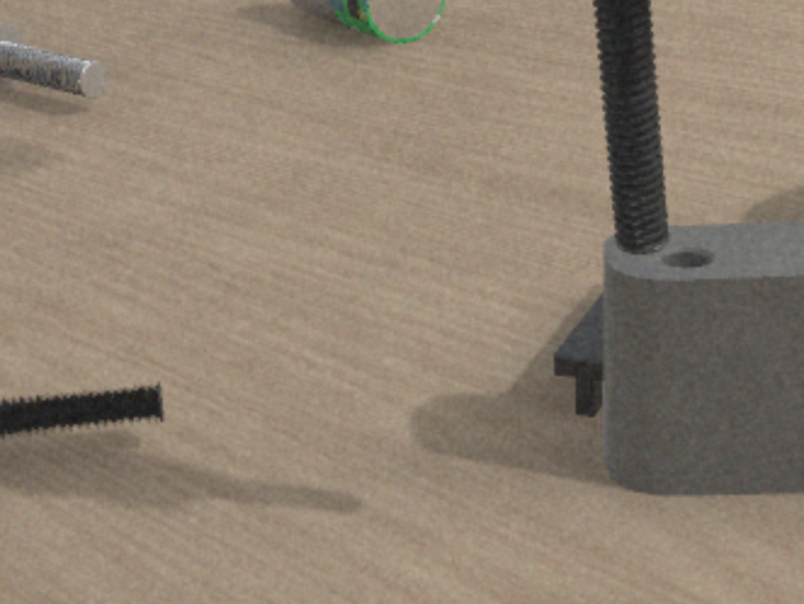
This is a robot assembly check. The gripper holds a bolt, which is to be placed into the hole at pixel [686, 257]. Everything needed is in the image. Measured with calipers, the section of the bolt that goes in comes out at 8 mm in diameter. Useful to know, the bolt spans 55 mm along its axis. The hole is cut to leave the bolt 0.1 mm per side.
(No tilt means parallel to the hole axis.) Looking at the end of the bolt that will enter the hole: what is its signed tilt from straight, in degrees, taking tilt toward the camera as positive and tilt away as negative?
-8.3°
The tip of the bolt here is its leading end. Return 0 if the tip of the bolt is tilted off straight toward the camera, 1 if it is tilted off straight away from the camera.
1
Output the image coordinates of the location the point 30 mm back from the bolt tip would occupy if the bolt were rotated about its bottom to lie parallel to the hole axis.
[644, 46]
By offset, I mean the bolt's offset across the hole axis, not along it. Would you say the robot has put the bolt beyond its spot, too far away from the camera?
No
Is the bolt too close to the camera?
Yes.
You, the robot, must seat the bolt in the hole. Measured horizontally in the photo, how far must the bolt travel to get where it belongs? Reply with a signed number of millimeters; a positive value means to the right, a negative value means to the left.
+7 mm
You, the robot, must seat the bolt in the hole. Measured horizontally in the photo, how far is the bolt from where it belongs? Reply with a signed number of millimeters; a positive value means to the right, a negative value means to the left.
-7 mm
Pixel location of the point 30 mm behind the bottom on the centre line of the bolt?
[626, 56]
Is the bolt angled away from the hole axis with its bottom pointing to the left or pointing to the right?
Right
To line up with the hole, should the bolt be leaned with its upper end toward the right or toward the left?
Its upper end should be leaned toward the right.
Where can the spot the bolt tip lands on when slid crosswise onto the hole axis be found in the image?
[687, 171]
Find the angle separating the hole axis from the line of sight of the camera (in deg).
69.2 deg
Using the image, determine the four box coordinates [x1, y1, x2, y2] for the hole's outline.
[660, 248, 711, 266]
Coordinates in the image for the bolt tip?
[642, 243]
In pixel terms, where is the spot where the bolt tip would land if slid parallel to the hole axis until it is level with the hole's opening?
[641, 336]
